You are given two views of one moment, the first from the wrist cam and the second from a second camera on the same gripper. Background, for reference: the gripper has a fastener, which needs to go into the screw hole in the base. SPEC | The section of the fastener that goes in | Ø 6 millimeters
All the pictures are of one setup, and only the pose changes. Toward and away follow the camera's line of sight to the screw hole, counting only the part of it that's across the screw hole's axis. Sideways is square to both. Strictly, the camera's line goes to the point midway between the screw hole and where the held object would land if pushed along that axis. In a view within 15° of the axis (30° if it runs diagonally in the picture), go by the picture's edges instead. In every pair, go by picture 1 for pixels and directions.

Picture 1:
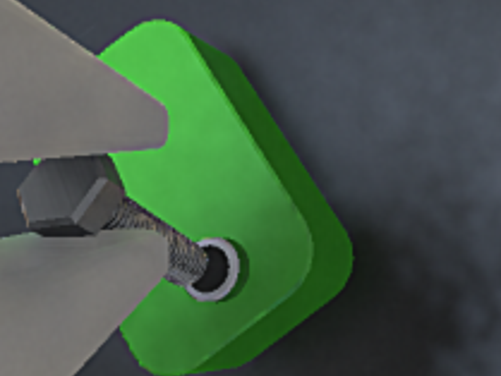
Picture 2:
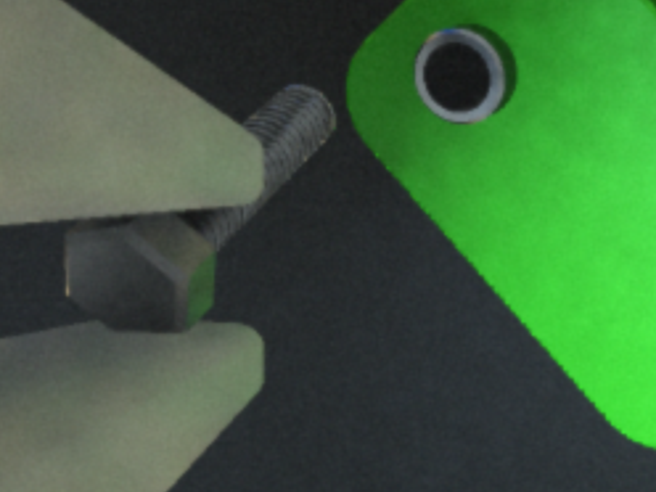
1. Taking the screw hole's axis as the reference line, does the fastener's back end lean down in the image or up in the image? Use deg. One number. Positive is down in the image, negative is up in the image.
-15
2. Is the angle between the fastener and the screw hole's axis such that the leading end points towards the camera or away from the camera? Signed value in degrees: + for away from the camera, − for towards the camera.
-1
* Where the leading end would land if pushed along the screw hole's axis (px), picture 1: (248, 271)

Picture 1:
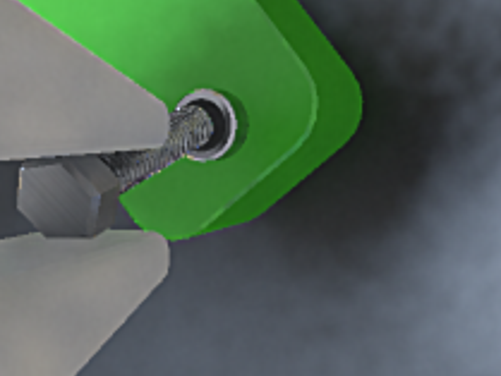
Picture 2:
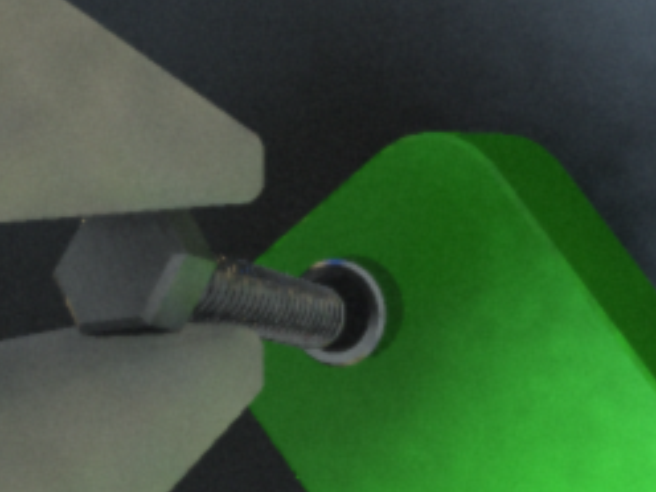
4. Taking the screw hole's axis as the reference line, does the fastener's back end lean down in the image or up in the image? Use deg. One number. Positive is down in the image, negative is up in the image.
16
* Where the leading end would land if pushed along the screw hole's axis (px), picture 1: (203, 124)

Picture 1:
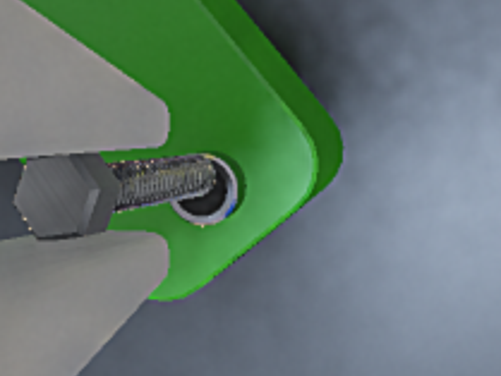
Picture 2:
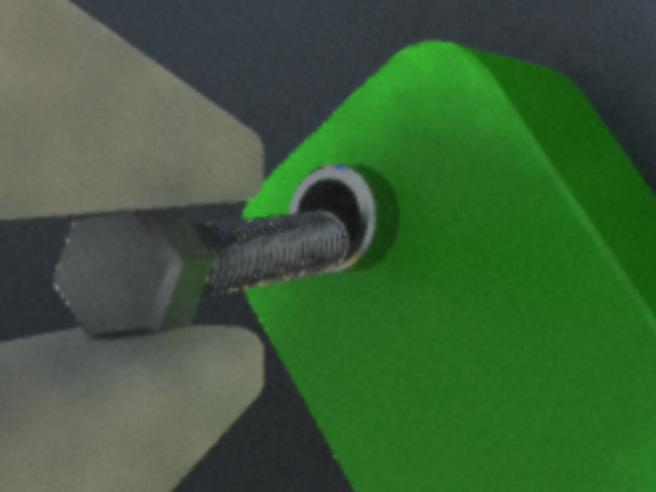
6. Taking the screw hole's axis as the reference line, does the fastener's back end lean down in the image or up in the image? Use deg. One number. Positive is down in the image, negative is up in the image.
-7
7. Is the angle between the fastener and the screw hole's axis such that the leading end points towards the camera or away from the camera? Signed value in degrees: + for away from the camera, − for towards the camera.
-8
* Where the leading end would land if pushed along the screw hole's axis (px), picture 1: (199, 174)

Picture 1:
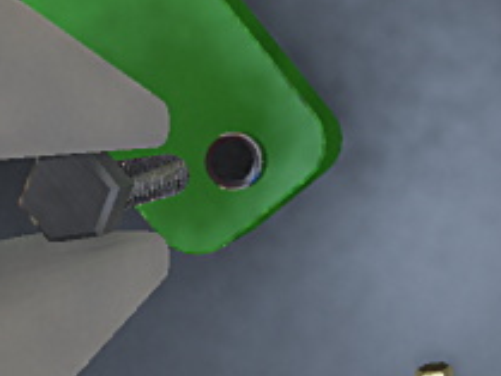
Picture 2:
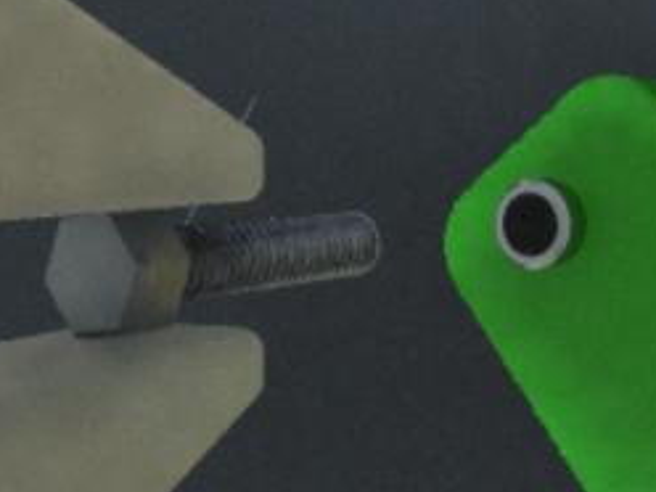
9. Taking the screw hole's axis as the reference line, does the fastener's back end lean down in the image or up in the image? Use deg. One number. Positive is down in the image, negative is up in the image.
0
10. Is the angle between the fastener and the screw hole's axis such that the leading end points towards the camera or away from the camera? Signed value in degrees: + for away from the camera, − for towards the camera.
0
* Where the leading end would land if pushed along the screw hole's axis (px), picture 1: (231, 161)

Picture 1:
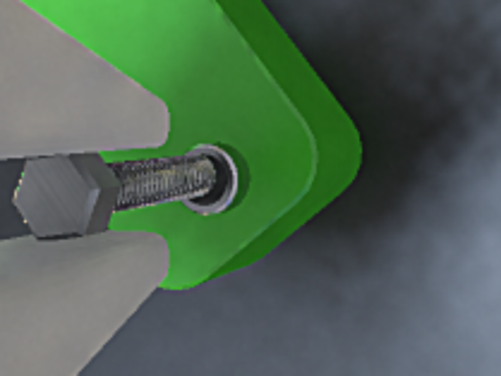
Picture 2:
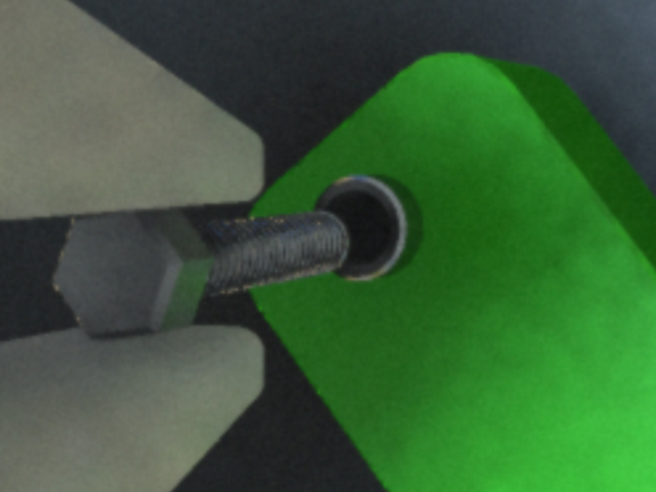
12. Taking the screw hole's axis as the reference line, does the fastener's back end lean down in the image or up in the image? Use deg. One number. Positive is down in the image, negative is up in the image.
0
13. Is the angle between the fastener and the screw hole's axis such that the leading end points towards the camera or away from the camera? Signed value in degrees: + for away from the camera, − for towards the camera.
0
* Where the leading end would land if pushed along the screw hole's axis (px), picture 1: (211, 173)

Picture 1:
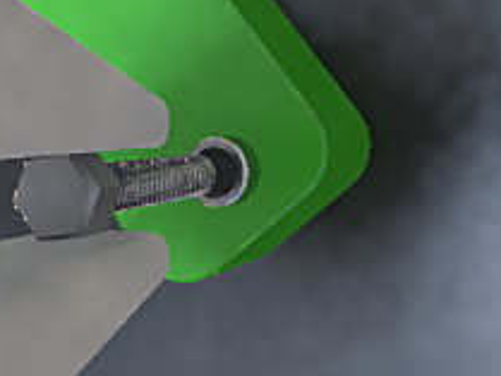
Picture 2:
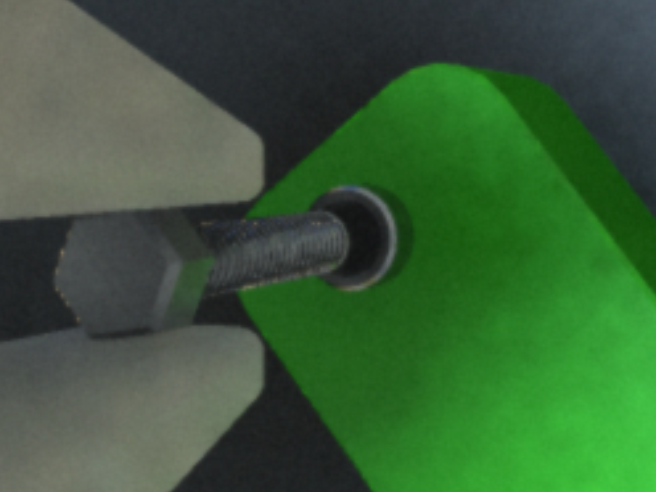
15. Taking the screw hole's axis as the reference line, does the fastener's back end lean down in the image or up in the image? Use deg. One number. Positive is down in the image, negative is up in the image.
0
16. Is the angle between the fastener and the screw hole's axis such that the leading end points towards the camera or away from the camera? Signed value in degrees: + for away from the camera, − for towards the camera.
0
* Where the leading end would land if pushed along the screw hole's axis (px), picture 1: (213, 172)
